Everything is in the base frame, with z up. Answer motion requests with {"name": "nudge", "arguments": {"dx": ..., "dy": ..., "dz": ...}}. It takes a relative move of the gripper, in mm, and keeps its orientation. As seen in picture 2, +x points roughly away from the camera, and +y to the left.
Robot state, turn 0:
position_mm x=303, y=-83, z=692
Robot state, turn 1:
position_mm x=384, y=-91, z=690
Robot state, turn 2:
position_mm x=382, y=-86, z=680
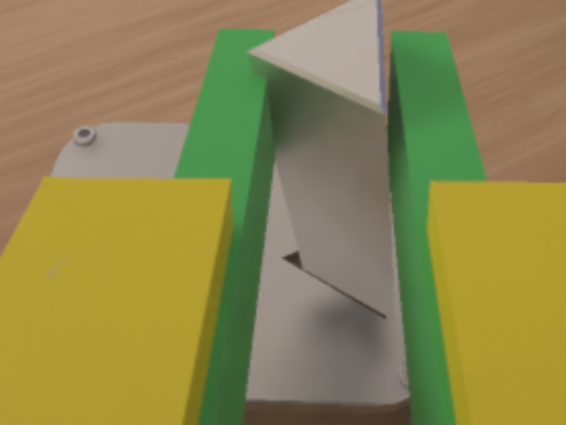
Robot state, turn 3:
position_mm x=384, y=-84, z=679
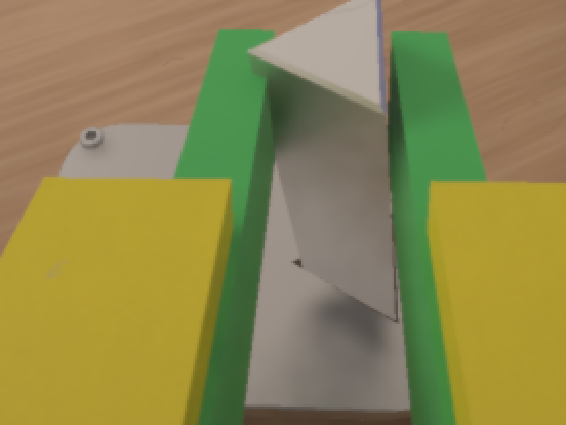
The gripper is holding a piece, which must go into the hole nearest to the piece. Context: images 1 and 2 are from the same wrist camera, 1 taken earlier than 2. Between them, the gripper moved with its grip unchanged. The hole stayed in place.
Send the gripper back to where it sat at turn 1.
{"name": "nudge", "arguments": {"dx": 0, "dy": -7, "dz": 11}}

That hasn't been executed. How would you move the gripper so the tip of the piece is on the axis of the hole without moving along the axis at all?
{"name": "nudge", "arguments": {"dx": 6, "dy": -1, "dz": 0}}
